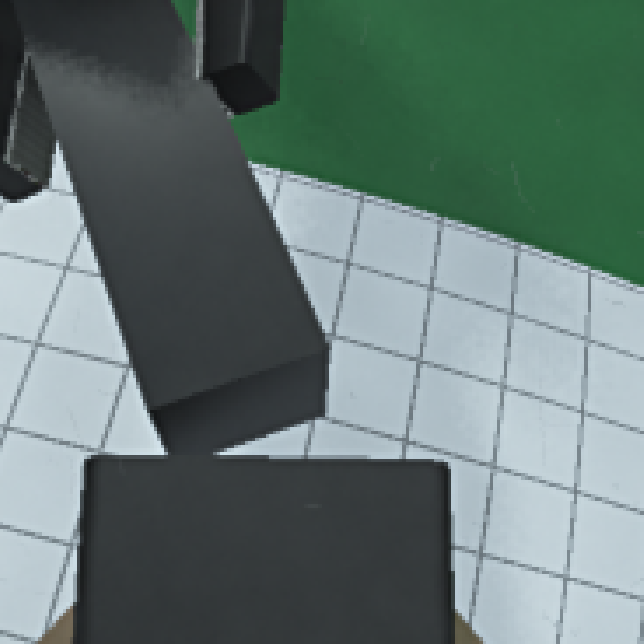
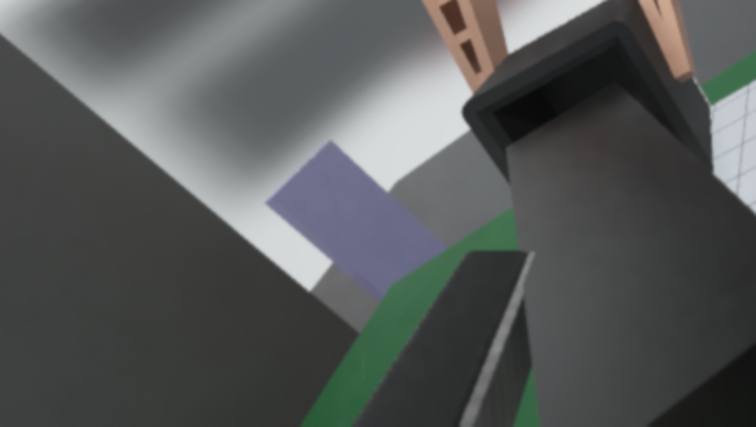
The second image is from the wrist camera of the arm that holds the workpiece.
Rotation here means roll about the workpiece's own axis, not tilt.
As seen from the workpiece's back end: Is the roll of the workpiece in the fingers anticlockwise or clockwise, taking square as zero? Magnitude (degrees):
Anticlockwise, 29 degrees
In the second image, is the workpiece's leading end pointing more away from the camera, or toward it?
Away
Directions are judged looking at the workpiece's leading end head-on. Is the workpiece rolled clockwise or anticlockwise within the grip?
Clockwise
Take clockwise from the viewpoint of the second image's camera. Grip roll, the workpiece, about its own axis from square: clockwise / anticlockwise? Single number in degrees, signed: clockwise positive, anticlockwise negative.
-29
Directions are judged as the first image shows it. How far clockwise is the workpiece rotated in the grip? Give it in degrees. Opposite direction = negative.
+29
